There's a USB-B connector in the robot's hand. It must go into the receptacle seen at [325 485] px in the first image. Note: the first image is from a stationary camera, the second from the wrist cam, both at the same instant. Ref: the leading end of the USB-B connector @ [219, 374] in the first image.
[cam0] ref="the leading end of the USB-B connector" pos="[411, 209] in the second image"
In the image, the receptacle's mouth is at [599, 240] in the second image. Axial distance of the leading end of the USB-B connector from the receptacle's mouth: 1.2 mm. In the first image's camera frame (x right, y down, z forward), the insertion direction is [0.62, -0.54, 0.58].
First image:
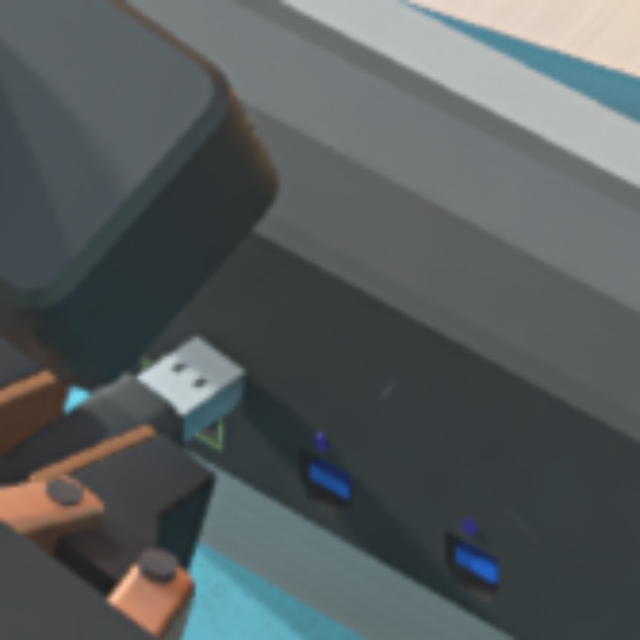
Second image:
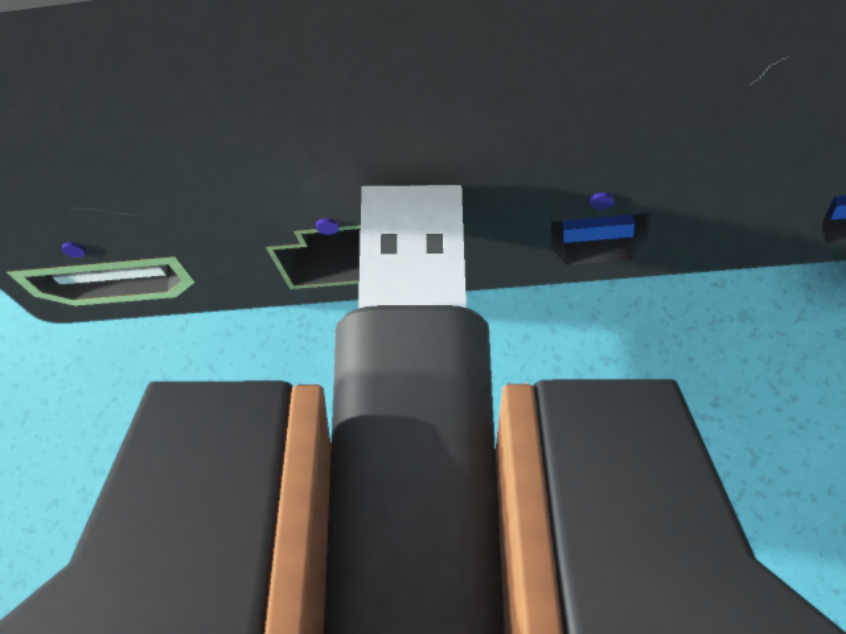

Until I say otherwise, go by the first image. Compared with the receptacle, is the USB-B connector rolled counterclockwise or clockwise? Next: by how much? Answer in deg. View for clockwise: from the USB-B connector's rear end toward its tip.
9° clockwise

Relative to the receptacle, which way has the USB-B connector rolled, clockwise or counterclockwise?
Clockwise

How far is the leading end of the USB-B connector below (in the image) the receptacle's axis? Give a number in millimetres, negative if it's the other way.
-18

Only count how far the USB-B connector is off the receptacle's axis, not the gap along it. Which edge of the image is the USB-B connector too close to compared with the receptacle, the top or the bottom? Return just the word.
top

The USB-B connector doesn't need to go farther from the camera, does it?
No, it doesn't.

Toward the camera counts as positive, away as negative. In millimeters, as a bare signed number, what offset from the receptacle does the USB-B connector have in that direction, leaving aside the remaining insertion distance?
-3

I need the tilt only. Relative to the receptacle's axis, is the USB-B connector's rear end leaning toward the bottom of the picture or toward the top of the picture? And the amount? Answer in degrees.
0°

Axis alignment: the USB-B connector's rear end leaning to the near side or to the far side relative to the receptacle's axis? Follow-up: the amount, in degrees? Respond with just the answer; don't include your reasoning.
0°
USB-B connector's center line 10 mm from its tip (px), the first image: [163, 413]
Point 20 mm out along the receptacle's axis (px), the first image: [213, 565]
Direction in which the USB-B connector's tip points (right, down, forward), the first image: [0.62, -0.54, 0.58]
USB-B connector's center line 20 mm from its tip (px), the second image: [413, 435]
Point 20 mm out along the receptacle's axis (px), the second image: [624, 449]
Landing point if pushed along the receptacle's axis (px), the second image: [411, 196]
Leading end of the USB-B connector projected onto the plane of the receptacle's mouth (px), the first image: [226, 369]

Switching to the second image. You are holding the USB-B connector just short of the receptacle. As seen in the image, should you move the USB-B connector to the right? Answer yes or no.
Yes
